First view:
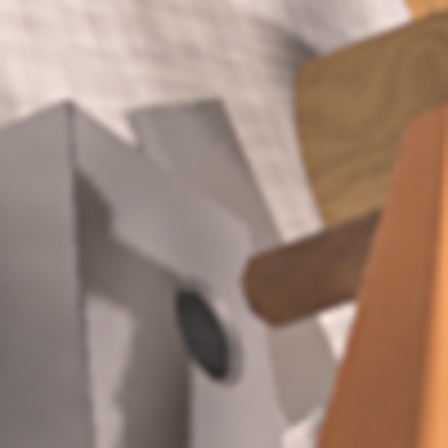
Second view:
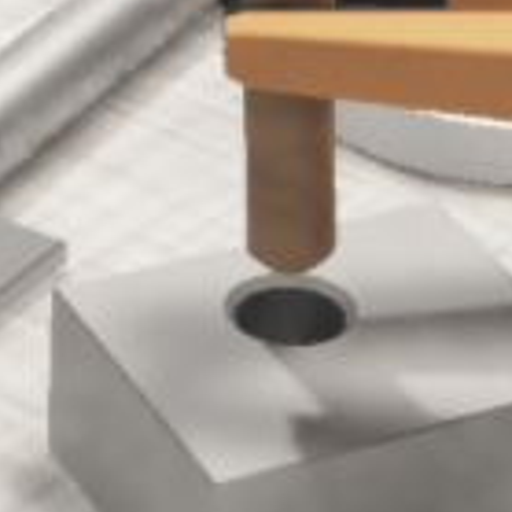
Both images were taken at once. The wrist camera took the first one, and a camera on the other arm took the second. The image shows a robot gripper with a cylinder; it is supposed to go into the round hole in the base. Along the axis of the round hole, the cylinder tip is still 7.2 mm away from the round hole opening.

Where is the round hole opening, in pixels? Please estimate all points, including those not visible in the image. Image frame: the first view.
[210, 331]
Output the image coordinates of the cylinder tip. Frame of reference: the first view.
[253, 296]
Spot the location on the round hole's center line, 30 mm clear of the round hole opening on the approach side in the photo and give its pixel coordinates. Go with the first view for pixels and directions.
[439, 240]
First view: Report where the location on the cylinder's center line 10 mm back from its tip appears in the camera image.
[332, 268]
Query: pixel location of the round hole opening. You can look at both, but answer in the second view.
[291, 308]
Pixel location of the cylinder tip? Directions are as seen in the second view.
[291, 259]
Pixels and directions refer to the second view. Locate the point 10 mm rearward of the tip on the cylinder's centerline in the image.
[290, 171]
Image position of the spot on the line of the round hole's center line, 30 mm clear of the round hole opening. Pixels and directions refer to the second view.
[308, 53]
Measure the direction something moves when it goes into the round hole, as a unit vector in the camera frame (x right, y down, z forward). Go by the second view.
[-0.08, 0.89, 0.46]
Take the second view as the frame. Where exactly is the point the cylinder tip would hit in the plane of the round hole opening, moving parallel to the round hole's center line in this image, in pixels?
[287, 319]
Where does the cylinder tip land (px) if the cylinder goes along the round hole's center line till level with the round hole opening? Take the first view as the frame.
[200, 316]
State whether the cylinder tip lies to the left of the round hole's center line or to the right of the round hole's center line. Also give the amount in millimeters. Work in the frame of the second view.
0.3 mm left
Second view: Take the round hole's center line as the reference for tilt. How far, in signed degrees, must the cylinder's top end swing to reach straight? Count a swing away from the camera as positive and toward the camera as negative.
-4°
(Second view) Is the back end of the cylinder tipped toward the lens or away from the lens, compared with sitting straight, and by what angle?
Away from the lens, 4°
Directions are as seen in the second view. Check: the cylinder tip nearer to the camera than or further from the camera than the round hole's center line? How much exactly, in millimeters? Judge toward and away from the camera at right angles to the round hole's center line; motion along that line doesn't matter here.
2.1 mm nearer
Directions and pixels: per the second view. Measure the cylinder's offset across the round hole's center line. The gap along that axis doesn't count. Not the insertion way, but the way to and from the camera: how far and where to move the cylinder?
2.1 mm farther from the camera
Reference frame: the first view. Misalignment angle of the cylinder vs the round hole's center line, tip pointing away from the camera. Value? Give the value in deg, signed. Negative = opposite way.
-5
